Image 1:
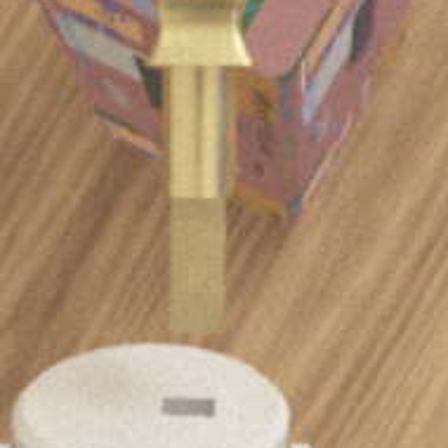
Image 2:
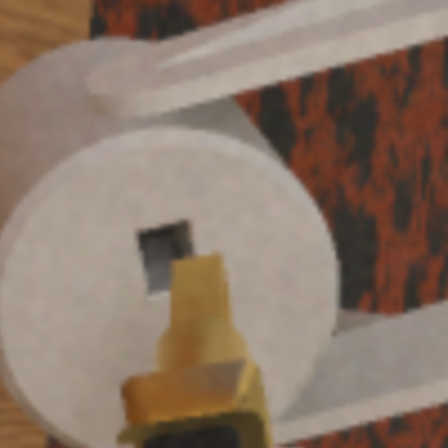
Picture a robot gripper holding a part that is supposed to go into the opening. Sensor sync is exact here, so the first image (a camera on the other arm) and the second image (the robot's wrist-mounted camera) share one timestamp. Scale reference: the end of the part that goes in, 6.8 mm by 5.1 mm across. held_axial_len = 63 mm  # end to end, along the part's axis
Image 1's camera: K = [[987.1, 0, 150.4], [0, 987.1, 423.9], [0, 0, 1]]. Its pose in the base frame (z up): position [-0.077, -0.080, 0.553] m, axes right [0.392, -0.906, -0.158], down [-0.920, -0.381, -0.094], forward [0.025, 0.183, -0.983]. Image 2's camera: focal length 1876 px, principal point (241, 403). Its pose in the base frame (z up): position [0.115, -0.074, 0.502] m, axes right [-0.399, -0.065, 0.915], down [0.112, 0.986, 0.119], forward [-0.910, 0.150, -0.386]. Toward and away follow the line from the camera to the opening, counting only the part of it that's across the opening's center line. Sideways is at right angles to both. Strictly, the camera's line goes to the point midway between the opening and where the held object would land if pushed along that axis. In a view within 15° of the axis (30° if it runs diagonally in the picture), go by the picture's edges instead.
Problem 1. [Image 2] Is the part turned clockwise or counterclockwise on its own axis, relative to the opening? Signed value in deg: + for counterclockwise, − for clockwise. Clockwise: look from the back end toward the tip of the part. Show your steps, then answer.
Across its tip, its midline runs from (178, 289) to (227, 281)
Matched to the opening, that would run from (178, 289) to (227, 281)
So it's rolled about 0°
=> 0
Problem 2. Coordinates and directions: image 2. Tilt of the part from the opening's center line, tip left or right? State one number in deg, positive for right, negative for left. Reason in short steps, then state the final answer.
Tip at (203, 285)
30 mm back along its center line: (201, 419)
If it were straight, that would be at (265, 401)
The difference has a component of 64.9 px left
At about 11.41 px/mm, that's 64.9 / 11.41 = 5.7 mm
Its back end leans asin(5.7 / 30) = 11° that way, so its tip points right
=> 11
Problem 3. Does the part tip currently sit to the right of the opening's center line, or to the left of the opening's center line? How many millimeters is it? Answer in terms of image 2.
right, 1.9 mm
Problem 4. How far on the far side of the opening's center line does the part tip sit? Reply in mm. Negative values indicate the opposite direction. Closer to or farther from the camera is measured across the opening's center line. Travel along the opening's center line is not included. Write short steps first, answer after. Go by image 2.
Image 2: tip at (203, 285), opening at (168, 259)
Image 1: tip at (197, 328), opening at (188, 404)
Let g be the gap along the axis, d the offset away from image 2's camera, and s the offset to the right in image 2
s ≈ 1.9 mm
In image 2 it looks 4.0 mm out along the axis: 0.36 g + 0.93 d - 0.01 s = 4.0
In image 1 it looks 10.2 mm out along the axis: 0.87 g - 0.11 d - 0.47 s = 10.2
Solving: g = 12.7 mm, d = -0.6 mm
=> -0.6
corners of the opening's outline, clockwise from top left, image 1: (163, 394), (214, 396), (213, 415), (160, 413)
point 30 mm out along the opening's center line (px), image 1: (191, 198)
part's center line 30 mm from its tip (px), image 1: (199, 93)
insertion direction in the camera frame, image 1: [0.00, 0.86, 0.50]
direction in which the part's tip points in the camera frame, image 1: [0.01, 0.94, 0.33]
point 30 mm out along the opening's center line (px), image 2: (221, 363)
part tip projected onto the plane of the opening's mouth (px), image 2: (181, 246)
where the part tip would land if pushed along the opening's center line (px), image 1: (195, 410)
